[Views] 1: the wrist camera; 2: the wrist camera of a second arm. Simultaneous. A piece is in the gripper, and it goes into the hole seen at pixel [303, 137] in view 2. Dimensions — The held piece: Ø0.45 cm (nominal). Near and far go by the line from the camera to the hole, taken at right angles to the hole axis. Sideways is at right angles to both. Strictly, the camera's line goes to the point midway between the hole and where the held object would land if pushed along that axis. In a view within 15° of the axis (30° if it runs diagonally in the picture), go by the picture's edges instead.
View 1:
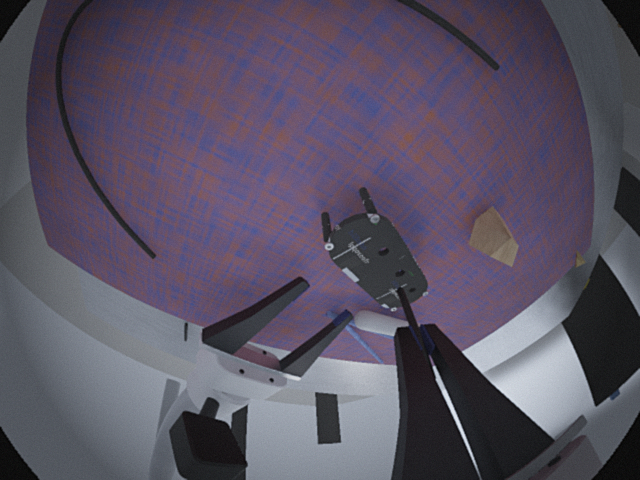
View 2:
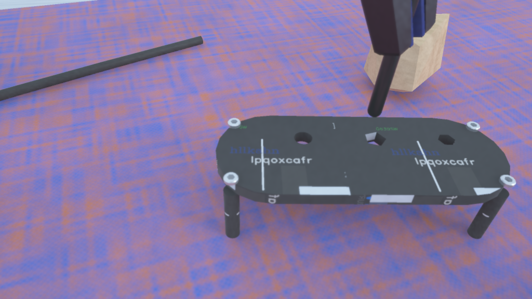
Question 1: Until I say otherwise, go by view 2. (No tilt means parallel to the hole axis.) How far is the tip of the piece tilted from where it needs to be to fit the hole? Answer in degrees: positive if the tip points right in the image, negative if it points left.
-2°
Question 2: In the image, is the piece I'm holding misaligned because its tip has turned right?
No
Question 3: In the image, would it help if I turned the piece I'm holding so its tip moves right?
Yes
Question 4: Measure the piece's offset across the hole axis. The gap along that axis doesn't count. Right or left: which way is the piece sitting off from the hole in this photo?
right
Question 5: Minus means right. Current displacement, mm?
-21 mm
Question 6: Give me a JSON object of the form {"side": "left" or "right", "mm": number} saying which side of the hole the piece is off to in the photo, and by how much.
{"side": "right", "mm": 21}
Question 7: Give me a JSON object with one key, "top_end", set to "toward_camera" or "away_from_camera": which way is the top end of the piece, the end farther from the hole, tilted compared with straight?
{"top_end": "away_from_camera"}
